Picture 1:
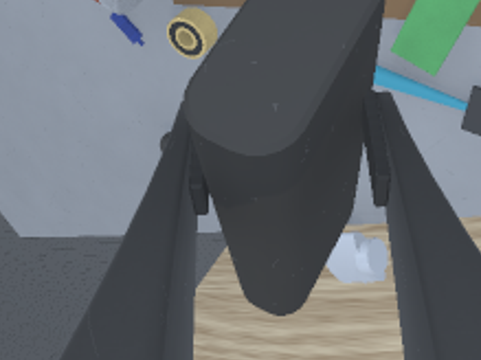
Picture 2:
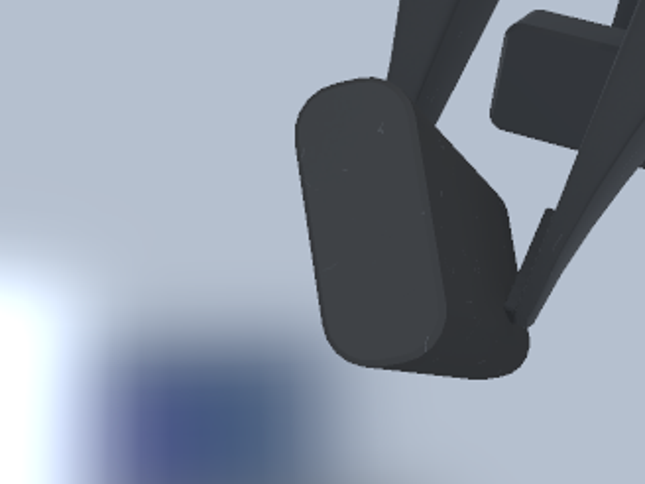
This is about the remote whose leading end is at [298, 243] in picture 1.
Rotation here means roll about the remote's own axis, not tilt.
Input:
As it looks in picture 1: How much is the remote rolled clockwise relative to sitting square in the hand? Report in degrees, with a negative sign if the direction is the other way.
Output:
+30
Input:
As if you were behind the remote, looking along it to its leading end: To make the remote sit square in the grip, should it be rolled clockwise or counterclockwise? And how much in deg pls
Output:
Counterclockwise, 30°
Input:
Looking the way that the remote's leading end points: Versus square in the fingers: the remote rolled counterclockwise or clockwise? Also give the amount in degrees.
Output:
Clockwise, 30°
